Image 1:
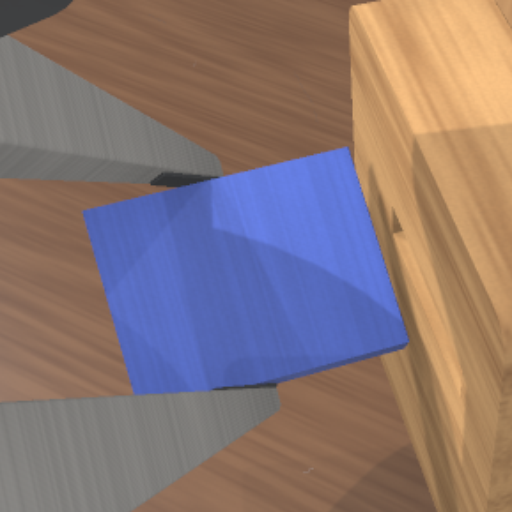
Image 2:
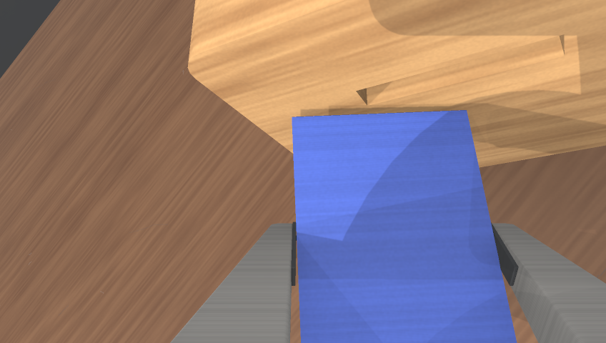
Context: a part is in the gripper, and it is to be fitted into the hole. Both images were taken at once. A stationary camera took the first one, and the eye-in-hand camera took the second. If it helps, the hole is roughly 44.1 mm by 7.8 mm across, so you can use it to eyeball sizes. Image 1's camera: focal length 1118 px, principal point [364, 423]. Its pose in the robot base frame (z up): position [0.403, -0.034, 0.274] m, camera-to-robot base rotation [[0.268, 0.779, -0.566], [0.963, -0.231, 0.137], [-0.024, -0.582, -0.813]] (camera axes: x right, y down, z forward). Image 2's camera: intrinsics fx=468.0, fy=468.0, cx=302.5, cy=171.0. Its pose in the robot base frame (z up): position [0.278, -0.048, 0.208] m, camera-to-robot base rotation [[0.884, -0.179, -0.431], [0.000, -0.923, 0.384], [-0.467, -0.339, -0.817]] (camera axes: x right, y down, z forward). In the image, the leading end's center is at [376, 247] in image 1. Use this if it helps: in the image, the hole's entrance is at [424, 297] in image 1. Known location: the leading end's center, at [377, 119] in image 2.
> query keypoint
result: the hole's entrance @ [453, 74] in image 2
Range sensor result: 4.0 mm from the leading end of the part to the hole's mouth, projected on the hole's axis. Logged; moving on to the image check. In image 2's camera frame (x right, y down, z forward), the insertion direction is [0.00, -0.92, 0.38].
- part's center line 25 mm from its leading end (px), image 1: [259, 278]
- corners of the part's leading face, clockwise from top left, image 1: [348, 146], [410, 341], [405, 348], [345, 158]
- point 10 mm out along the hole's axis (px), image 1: [374, 308]
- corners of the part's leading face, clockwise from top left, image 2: [291, 116], [466, 109], [458, 122], [292, 128]
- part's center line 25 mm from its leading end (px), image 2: [389, 215]
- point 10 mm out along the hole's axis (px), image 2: [459, 113]
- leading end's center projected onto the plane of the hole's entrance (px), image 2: [376, 105]
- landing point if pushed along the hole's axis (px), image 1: [395, 243]
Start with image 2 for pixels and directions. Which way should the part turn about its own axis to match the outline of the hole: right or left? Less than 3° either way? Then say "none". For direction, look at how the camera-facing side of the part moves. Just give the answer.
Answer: left
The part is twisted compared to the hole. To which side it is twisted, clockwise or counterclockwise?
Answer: Clockwise
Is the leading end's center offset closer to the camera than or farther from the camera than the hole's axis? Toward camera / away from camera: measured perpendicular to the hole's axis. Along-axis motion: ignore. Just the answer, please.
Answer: farther
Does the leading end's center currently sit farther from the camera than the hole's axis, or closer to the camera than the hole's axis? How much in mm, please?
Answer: 9.0 mm farther
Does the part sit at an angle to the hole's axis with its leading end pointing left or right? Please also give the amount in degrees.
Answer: 2.8° left
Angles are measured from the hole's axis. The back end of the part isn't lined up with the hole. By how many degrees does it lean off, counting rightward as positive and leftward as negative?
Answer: +2.8°
